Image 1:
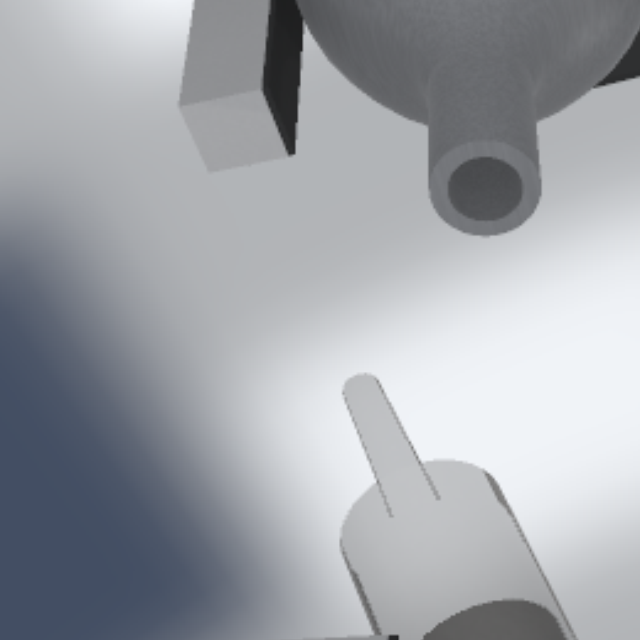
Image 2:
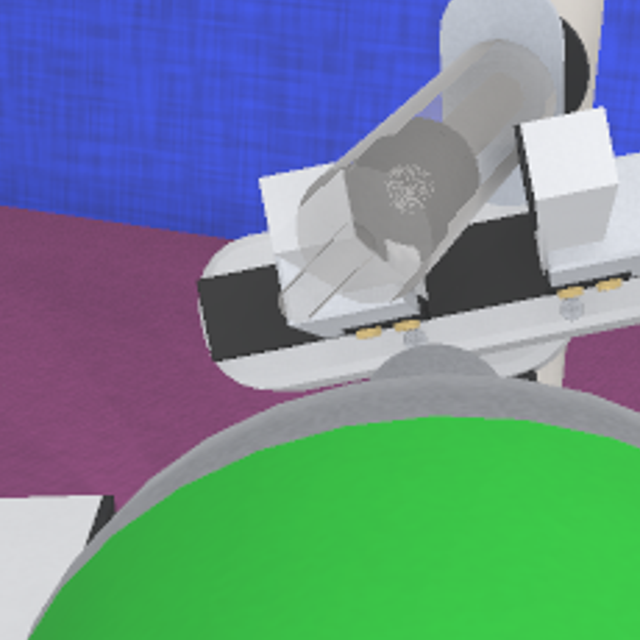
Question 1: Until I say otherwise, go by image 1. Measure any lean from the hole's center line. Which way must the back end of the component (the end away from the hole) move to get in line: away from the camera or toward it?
Away from the camera
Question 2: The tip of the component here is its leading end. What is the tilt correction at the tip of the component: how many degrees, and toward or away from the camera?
4° toward the camera
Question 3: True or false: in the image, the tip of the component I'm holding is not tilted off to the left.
False
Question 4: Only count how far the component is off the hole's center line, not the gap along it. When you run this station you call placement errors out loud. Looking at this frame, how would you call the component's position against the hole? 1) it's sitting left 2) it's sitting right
1
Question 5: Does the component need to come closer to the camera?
Yes.
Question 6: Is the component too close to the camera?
No.
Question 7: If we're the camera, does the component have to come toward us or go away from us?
toward us
